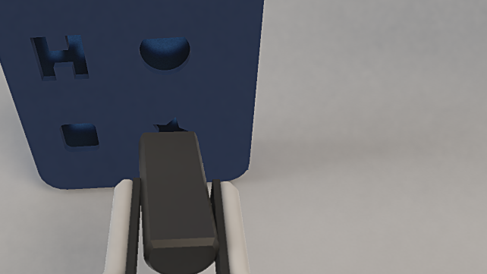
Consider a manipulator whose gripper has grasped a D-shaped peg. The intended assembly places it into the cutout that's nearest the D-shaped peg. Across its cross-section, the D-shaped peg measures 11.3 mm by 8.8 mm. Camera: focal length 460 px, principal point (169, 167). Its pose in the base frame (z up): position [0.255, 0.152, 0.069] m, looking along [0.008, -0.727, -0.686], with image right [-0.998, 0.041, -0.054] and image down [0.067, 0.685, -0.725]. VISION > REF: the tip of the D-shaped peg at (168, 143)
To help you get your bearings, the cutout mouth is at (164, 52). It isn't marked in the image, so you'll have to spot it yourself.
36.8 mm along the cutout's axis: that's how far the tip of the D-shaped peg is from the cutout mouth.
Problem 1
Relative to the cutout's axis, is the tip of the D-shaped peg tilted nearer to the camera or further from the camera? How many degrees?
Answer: 1.9° further

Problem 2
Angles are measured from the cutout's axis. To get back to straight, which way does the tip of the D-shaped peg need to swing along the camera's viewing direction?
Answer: Toward the camera

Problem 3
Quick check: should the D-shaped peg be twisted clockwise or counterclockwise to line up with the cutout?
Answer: counterclockwise

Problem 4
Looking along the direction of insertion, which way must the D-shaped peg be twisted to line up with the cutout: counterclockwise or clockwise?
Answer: counterclockwise

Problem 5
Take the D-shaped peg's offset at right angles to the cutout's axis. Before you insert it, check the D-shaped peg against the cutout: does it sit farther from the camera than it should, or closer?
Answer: Closer

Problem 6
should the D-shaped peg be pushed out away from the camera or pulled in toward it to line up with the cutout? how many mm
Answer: pushed out away from the camera, 1.7 mm

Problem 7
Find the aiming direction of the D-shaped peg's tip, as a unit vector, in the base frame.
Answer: [0.04, -1.00, -0.03]

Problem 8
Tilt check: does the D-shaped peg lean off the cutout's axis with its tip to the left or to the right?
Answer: left

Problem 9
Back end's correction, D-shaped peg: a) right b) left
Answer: b

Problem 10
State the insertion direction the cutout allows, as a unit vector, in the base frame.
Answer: [-0.02, -1.00, 0.00]

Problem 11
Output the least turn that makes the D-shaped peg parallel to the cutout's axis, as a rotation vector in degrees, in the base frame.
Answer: [-2, 0, -4]
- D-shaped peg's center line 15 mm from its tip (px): (175, 199)
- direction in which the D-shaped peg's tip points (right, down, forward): [-0.08, -0.66, 0.75]
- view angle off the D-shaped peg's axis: 38.5°
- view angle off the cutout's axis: 29.3°
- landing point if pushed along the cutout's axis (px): (165, 46)
